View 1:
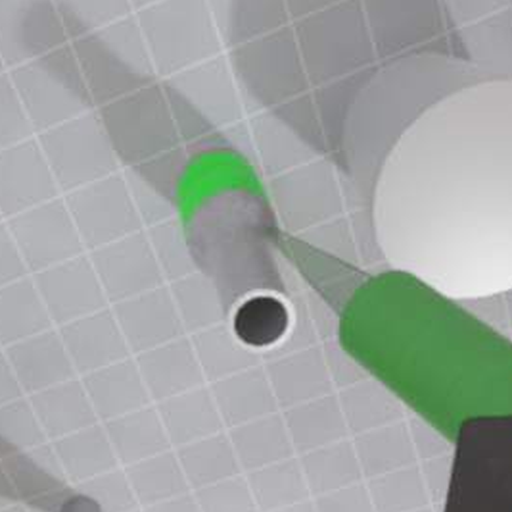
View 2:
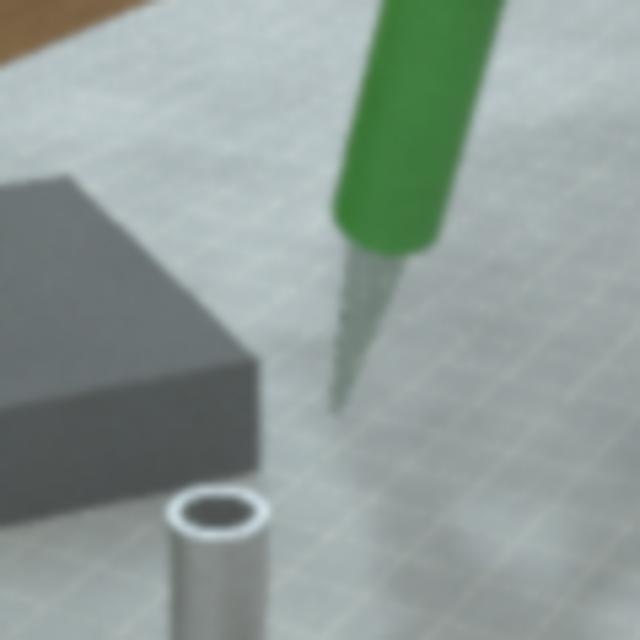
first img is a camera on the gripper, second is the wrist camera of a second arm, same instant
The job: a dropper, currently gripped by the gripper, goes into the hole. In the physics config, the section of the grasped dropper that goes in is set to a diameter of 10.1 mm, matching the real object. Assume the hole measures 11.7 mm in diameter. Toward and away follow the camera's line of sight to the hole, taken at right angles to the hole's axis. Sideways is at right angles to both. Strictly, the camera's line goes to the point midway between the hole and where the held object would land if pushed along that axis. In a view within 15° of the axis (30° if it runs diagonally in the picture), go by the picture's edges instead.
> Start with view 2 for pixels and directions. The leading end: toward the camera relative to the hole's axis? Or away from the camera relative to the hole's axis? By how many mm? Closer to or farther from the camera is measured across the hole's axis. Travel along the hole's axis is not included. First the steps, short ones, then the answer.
View 2: leading end at (335,409), hole at (218,511)
View 1: leading end at (269,230), hole at (261,321)
Let g be the gap along the axis, d the offset away from view 2's camera, and s the offset to the right in view 2
s ≈ 17.4 mm
In view 2 it looks 14.8 mm out along the axis: 0.88 g + 0.48 d - 0.01 s = 14.8
In view 1 it looks -16.0 mm out along the axis: 0.44 g - 0.77 d - 0.46 s = -16.0
Solving: g = 8.7 mm, d = 15.3 mm
So: Away, 15.3 mm
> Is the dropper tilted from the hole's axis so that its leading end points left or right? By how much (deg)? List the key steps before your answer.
Leading end at (335,409)
50 mm back along its center line: (403,152)
If it were straight, that would be at (340,94)
The difference has a component of 59.1 px right
At about 6.99 px/mm, that's 59.1 / 6.99 = 8.5 mm
Its tail end leans asin(8.5 / 50) = 10° that way, so its leading end points left
So: Left, 10°
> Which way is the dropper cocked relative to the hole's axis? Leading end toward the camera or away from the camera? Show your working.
If it were straight, the dropper would be seen about 64° from end-on
It's seen about 46° from end-on
Its tail end leans 64 - 46 = 18° toward the camera, so its leading end points away from the camera
So: Away
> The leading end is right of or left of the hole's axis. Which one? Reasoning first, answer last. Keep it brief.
Leading end at (335,409), hole at (218,511)
Gap along the axis ≈ 8.7 mm
Pushed straight in, it lands at (334,462)
Its miss has a component of 116.2 px right
Scale that way ≈ 6.69 px/mm
Offset = 116.2 / 6.69 = 17.4 mm
So: Right
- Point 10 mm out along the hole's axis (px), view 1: (268,341)
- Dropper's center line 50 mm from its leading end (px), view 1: (425,349)
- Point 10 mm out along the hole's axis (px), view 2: (218,449)
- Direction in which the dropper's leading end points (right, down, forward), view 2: [-0.19, 0.82, 0.54]
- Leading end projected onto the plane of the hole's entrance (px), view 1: (263,215)
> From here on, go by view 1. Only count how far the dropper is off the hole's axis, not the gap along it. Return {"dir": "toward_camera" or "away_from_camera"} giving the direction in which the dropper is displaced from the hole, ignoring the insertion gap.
{"dir": "toward_camera"}
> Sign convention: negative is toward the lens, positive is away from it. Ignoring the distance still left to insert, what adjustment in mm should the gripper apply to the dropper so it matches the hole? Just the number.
21.7
